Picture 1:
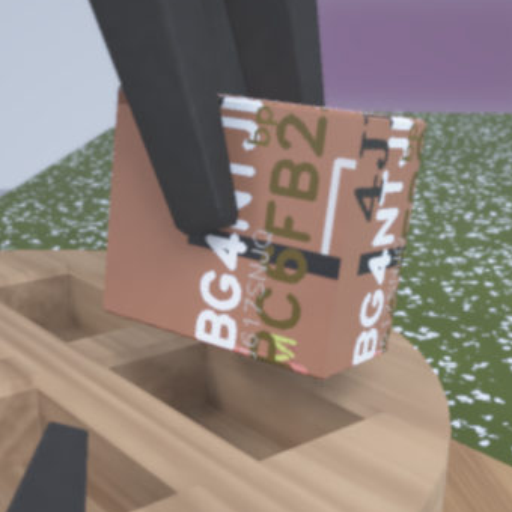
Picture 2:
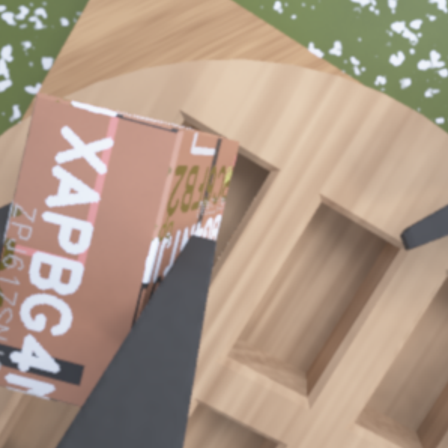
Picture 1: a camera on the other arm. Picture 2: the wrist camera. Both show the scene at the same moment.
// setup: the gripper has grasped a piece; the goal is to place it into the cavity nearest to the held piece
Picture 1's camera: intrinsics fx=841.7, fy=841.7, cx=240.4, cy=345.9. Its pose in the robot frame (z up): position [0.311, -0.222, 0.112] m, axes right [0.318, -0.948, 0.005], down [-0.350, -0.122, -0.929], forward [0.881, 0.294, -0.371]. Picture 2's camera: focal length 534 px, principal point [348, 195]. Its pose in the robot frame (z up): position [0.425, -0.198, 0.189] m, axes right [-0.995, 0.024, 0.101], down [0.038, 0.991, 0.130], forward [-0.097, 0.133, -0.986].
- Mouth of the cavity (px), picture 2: [178, 228]
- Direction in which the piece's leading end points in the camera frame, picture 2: [0.02, -0.06, 1.00]
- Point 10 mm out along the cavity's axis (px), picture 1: [229, 337]
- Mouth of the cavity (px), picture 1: [229, 383]
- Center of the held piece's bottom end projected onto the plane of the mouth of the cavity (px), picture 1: [241, 384]
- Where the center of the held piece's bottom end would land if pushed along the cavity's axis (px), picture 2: [176, 219]
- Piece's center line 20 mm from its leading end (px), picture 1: [254, 232]
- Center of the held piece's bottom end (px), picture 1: [242, 332]

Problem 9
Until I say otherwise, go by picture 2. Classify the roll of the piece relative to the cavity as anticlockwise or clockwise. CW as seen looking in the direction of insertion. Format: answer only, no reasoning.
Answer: Anticlockwise

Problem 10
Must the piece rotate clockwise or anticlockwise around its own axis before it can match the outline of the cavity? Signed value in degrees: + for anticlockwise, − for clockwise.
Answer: -16.8

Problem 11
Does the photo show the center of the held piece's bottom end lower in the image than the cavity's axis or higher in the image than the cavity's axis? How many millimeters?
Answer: Higher, 2.5 mm

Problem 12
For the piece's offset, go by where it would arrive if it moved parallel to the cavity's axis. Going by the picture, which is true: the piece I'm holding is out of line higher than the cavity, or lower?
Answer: higher
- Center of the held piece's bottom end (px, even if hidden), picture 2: [166, 227]

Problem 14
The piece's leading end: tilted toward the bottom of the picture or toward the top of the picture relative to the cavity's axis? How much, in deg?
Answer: Down, 4.3°

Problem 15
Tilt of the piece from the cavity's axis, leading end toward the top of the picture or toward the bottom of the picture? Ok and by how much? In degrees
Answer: Down, 4.3°
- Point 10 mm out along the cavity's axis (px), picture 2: [169, 236]
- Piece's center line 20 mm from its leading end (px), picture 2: [133, 238]
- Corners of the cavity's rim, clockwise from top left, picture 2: [182, 120], [270, 172], [174, 332], [85, 285]

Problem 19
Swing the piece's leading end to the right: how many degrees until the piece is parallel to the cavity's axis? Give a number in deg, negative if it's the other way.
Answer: -6.7

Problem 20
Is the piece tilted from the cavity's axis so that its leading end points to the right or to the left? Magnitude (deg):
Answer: Right, 6.7°
